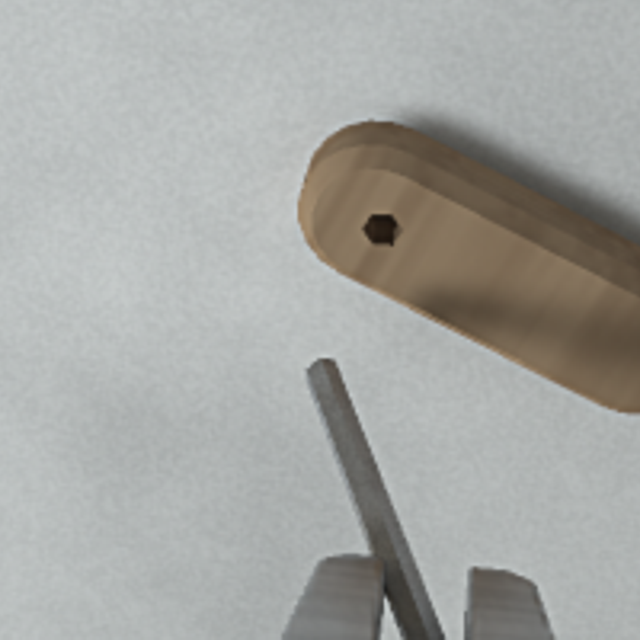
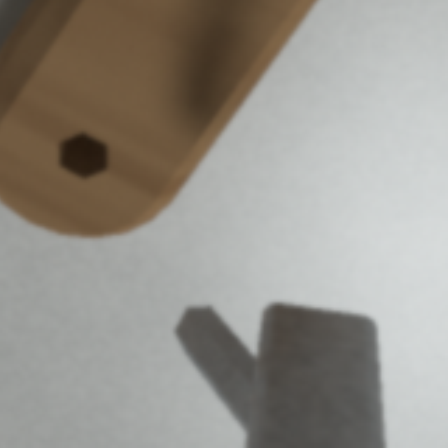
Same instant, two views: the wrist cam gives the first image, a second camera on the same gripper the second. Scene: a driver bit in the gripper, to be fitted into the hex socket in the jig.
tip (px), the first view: [319, 367]
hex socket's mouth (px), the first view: [382, 229]
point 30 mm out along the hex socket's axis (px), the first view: [349, 439]
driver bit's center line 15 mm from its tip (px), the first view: [374, 510]
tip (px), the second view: [197, 328]
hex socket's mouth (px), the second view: [83, 155]
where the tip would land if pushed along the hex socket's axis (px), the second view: [208, 227]
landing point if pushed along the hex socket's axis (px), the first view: [331, 306]
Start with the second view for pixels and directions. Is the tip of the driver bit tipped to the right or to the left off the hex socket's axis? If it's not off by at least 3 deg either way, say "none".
left
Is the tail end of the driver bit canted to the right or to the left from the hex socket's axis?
right
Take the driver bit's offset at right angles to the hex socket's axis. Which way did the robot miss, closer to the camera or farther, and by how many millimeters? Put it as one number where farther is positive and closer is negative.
+4 mm
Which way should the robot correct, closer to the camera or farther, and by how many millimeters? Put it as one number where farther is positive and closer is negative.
-4 mm
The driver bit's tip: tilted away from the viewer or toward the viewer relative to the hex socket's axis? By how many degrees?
30 deg away
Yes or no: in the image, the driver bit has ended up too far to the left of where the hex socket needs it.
No
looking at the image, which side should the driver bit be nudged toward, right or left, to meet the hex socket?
left
